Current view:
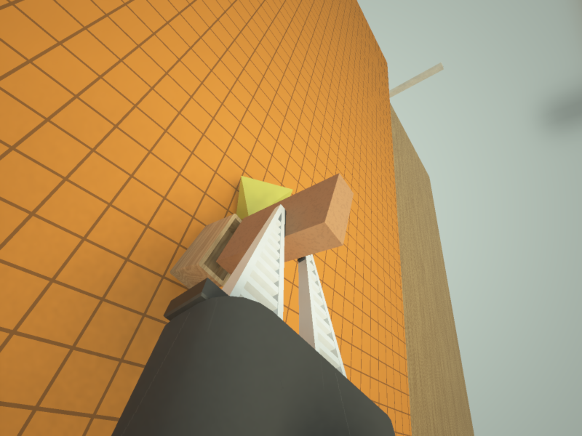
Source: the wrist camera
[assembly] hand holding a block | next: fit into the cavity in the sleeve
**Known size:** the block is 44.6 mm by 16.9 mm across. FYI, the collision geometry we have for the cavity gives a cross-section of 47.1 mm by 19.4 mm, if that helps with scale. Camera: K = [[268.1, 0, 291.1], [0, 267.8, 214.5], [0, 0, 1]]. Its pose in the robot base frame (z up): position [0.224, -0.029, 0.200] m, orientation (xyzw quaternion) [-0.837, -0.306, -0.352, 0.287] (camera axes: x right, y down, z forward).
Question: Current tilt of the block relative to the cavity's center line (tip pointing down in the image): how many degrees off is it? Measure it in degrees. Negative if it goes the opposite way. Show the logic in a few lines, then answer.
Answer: Tip at [238, 245]
50 mm back along its center line: [289, 226]
If it were straight, that would be at [289, 230]
The difference has a component of 4.1 px up in the image
At about 1.59 px/mm, that's 4.1 / 1.59 = 2.6 mm
Its back end leans asin(2.6 / 50) = 3° that way, so its tip points down in the image
Answer: 3
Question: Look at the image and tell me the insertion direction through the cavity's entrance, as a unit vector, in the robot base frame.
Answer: [0.00, 0.00, -1.00]
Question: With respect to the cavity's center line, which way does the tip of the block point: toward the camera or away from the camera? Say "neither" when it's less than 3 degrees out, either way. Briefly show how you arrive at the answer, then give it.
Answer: If it were straight, the block would be seen about 41° from end-on
It's seen about 42° from end-on
Its back end leans 42 - 41 = 1° away from the camera, so its tip points toward the camera
Answer: neither
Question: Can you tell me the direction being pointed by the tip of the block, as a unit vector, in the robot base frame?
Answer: [0.04, -0.04, -1.00]
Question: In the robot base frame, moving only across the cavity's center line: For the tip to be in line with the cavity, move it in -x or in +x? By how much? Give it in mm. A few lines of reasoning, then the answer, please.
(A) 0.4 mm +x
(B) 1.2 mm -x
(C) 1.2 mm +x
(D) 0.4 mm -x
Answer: Move down in the image ≈ -0.6 mm, along [0.83, -0.56, 0.00]
Move away from the camera ≈ -1.2 mm, along [0.56, 0.83, 0.00]
x: -0.6 × 0.83 + -1.2 × 0.56 = -1.2 mm
Answer: B
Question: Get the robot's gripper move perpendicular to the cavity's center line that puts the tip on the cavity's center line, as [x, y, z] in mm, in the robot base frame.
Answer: [-1.2, -0.7, 0.0]
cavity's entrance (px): [229, 247]
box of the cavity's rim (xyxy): [203, 218, 250, 281]
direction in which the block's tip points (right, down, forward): [-0.75, 0.31, 0.58]
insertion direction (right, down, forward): [-0.76, 0.26, 0.59]
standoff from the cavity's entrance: 8.7 mm
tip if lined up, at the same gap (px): [237, 245]
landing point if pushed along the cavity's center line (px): [231, 248]
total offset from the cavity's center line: 1.4 mm
